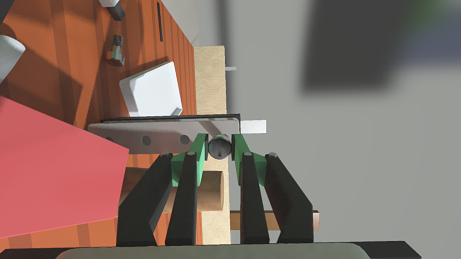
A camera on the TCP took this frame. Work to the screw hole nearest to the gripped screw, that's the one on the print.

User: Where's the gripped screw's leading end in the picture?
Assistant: [220, 138]
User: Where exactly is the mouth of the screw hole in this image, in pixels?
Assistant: [223, 139]
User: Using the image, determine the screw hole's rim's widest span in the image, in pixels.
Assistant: 11 px
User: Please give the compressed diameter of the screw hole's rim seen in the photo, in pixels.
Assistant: 10 px
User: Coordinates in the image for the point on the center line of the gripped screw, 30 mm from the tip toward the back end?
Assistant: [219, 146]
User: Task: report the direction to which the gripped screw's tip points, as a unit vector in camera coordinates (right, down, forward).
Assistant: [-0.05, -0.17, 0.98]
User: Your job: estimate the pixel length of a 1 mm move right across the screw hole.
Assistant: 1.0
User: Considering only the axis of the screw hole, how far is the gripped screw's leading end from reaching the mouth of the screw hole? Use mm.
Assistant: Unclear from nearly end-on: roughly 0 to 14 mm. A side view would help.
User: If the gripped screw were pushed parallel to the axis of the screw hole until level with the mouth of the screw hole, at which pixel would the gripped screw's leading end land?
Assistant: [220, 138]
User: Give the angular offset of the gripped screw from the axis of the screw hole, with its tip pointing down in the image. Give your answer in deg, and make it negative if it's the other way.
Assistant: 0
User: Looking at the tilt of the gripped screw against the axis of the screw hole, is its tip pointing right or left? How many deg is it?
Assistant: left, 6°
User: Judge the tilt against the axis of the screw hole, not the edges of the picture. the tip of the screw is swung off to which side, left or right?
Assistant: left
